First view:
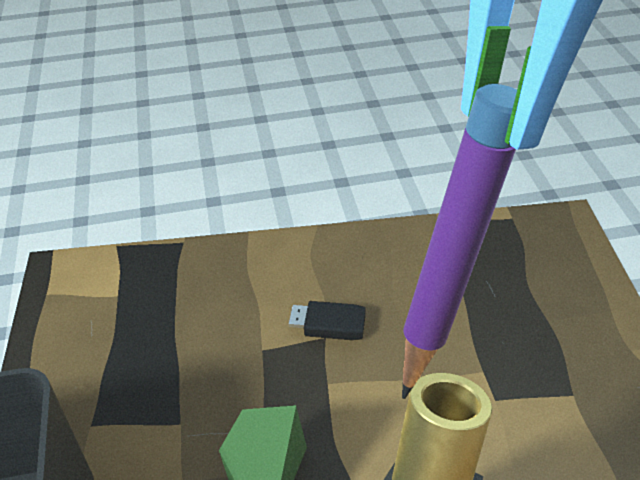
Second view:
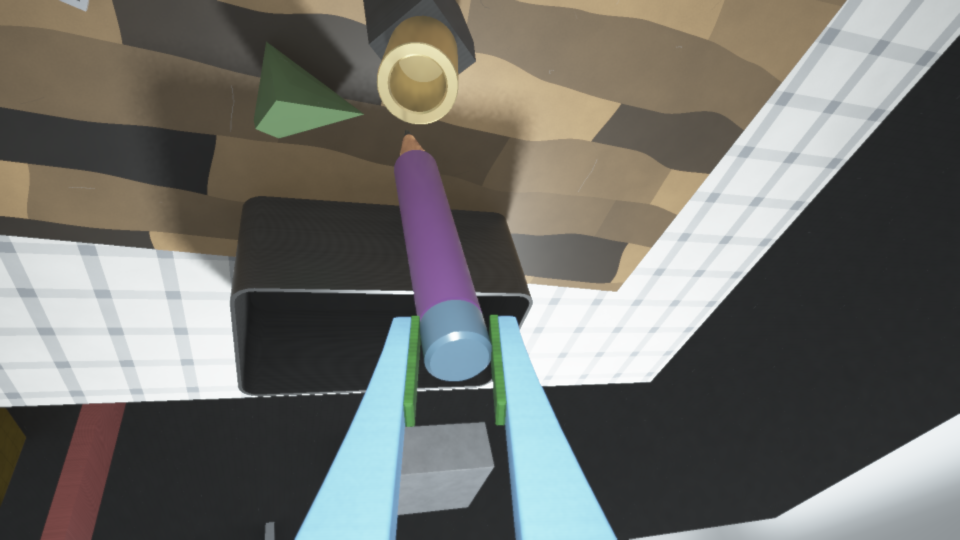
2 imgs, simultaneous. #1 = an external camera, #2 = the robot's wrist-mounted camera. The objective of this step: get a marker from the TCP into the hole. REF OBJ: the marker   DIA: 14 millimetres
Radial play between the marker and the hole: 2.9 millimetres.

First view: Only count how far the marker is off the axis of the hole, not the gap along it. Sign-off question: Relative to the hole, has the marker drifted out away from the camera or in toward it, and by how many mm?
In toward the camera, 6.8 mm
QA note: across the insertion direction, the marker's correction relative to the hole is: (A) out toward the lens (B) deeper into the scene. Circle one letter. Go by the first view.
B
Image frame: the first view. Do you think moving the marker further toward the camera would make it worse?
Yes
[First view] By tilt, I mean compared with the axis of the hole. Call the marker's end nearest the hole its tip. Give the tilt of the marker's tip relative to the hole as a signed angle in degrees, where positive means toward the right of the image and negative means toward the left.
-5.0°
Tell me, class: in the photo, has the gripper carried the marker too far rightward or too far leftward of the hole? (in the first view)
It has carried it too far leftward.
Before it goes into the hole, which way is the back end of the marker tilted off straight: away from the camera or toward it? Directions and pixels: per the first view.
The back end is tilted 7.6° toward the camera.
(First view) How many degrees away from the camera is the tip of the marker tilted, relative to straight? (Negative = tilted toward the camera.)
7.6°
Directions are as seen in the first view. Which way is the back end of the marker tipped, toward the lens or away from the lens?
Toward the lens
